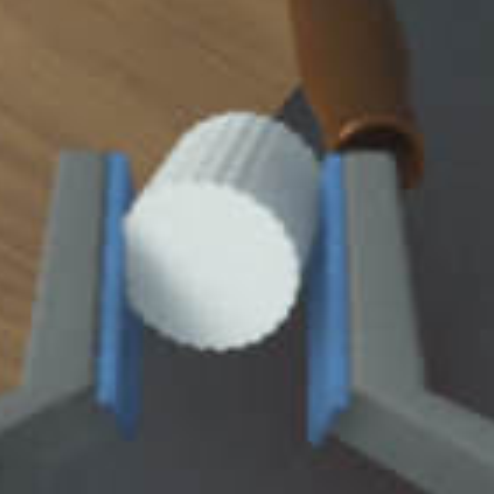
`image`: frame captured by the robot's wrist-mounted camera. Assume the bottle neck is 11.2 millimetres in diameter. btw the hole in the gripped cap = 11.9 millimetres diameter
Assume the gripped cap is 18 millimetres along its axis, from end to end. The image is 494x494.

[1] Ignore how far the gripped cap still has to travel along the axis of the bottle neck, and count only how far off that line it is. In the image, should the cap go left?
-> No

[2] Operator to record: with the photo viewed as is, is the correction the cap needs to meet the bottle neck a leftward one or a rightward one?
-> Rightward

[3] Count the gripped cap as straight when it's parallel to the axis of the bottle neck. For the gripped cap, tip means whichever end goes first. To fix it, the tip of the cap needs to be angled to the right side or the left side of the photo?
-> It needs to be angled to the left side.

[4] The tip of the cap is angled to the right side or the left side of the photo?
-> It is angled to the right side.

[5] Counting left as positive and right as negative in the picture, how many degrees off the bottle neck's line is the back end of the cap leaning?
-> 10.4°

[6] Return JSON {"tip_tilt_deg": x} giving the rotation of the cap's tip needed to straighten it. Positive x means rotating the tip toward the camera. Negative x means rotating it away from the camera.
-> {"tip_tilt_deg": 8.7}

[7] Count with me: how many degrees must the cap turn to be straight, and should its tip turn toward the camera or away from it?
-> 8.7 degrees, toward the camera.

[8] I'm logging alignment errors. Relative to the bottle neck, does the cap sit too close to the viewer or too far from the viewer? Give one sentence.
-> It sits too close to the viewer.

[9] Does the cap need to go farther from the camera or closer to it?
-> Farther from the camera, by 4.0 mm.

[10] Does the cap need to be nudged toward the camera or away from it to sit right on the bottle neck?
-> Away from it
